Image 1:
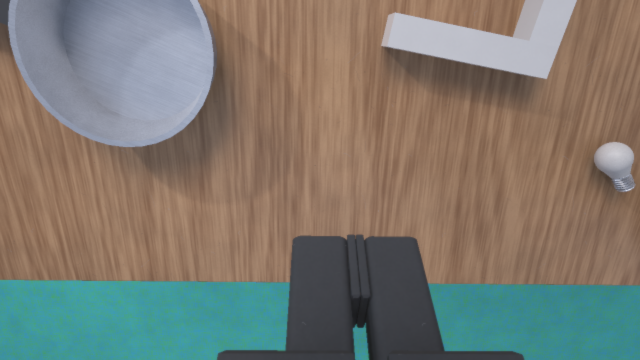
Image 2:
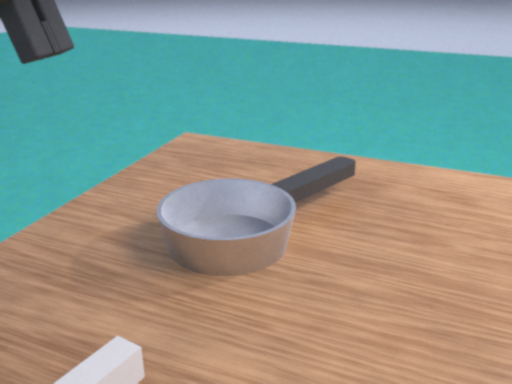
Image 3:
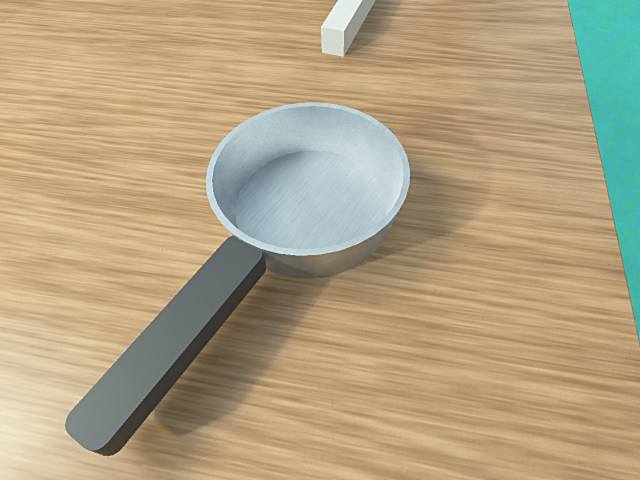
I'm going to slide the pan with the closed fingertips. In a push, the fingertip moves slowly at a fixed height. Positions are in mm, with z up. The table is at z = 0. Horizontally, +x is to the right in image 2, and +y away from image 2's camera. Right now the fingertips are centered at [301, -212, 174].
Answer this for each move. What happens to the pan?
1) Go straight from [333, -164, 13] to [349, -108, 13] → It slides, and turns clockwise by about 30° (seen from above).
